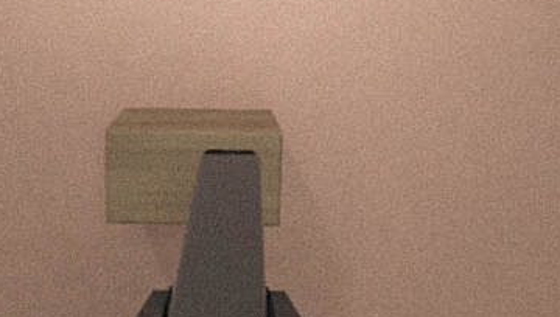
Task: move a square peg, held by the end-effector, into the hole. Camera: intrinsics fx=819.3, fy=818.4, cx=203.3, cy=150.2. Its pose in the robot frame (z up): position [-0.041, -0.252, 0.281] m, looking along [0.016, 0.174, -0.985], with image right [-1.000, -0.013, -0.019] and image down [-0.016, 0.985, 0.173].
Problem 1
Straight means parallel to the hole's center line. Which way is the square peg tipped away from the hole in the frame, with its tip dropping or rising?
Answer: rising
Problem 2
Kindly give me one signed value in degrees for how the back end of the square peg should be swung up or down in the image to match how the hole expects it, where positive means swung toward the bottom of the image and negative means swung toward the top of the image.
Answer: -7°
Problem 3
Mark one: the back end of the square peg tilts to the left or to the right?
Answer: left
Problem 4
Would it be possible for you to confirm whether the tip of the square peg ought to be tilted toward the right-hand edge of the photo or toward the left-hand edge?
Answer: It ought to be tilted toward the left-hand edge.
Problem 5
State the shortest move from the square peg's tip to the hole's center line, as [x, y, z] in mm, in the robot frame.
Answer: [-0.5, 6.3, 0.0]
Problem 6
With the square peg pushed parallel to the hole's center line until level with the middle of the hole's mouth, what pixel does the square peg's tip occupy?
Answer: (228, 153)
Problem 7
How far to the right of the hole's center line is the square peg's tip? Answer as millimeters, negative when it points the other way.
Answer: -0.4
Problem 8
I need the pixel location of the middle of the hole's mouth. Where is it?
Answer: (229, 175)
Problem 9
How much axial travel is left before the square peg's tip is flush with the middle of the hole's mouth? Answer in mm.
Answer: Hard to tell from nearly end-on: roughly 25 to 50 mm. A look from the side would settle it.
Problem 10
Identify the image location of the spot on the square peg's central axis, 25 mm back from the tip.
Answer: (226, 224)
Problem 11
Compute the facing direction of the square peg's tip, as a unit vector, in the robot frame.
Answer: [-0.04, -0.13, -0.99]
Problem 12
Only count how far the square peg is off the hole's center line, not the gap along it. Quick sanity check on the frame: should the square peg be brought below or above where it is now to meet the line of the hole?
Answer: Below
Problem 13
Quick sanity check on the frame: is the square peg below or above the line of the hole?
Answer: Above
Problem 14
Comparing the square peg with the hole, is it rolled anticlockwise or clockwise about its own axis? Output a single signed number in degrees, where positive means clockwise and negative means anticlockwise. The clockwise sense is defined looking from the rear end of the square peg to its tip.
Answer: -1
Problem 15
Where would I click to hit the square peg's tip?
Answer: (229, 183)
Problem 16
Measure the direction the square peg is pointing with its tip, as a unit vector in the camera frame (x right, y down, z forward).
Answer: [0.06, -0.30, 0.95]
